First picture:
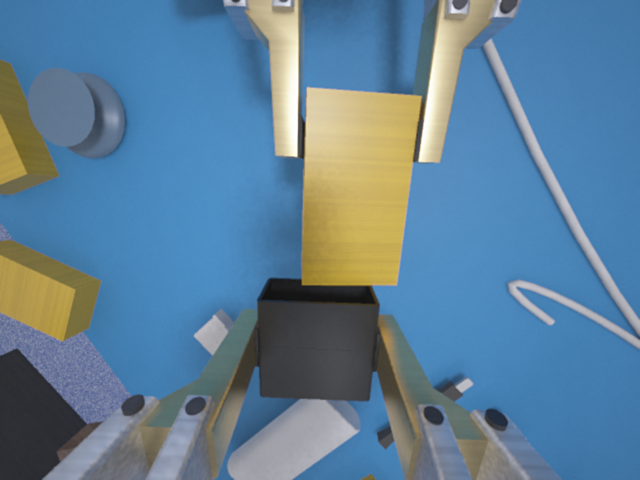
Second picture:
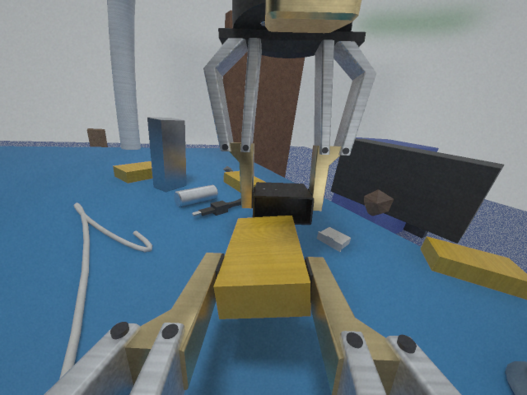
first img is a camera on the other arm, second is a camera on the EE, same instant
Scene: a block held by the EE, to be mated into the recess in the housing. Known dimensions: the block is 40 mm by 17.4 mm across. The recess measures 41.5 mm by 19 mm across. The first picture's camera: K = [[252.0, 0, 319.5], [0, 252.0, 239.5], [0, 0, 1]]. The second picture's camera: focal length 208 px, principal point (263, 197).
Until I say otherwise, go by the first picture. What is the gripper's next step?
Twist the block 6° clockwise, as seen from its rear end. Shift the block 1.12 cm left and 1.47 cm toward the camera. Then guide it straight in.
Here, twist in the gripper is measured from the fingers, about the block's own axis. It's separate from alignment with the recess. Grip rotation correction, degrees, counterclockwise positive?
-6°
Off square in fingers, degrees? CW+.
-6°
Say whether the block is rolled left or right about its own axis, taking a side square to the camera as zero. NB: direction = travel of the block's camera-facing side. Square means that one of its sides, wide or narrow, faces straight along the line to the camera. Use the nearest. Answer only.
right
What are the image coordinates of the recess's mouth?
(318, 290)
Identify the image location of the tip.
(346, 276)
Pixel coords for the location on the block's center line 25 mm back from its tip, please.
(350, 222)
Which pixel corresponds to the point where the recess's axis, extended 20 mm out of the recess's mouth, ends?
(320, 241)
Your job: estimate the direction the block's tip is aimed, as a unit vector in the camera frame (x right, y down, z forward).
[-0.04, 0.97, 0.26]
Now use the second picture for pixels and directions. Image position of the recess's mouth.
(282, 210)
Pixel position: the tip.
(265, 227)
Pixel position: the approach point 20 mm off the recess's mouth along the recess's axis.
(284, 222)
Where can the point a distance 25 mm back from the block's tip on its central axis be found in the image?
(265, 244)
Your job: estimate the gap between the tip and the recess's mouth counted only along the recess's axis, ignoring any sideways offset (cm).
0.03
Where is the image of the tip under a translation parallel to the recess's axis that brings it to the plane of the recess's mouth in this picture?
(265, 227)
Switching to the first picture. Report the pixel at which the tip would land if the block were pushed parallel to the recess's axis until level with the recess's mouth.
(346, 277)
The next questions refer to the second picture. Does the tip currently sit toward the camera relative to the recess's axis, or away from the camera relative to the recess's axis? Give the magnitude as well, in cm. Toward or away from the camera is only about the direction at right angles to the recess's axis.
1.26 cm away
